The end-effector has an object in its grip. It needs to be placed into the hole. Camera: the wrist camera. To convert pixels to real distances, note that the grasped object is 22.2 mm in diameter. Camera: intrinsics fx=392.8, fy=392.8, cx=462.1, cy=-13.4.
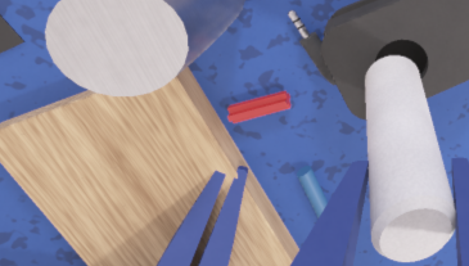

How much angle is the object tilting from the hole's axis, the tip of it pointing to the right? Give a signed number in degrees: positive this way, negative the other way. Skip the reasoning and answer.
-1

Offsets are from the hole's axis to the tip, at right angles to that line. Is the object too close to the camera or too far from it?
Too far

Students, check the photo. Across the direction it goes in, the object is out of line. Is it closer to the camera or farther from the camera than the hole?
Farther

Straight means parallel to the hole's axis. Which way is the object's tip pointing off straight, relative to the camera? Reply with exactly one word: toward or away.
toward

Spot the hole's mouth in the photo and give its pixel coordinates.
[401, 64]

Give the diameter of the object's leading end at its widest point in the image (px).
44

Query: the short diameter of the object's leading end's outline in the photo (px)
37

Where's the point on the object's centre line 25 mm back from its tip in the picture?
[398, 115]

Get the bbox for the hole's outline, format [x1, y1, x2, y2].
[374, 39, 428, 88]

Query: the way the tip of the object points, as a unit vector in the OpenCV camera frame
[-0.25, -0.35, 0.90]

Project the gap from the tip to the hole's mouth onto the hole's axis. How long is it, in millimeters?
1 mm

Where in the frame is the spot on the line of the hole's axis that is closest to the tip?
[402, 65]

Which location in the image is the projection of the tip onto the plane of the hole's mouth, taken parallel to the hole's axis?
[392, 75]
